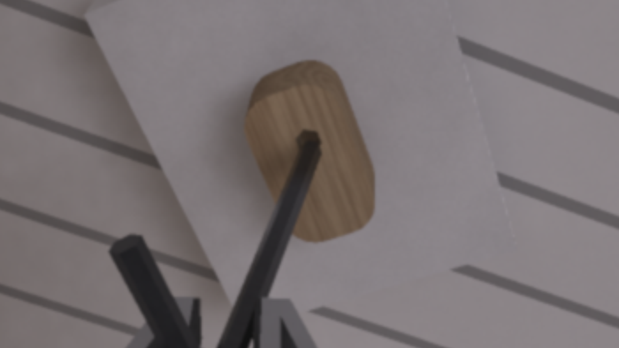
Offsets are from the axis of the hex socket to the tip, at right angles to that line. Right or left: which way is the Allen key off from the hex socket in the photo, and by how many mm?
Right, 0.7 mm
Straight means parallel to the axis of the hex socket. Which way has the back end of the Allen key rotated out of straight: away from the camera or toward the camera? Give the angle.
Away from the camera, 3°
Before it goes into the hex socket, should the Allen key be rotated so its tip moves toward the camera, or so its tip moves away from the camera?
It should be rotated so its tip moves away from the camera.
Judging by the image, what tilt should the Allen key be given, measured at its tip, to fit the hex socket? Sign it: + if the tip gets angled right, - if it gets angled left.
-8°
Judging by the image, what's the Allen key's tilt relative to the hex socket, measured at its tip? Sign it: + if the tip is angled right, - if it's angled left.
8°
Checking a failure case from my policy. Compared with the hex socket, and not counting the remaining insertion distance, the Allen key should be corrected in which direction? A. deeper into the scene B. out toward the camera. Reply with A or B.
B
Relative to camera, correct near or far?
Near
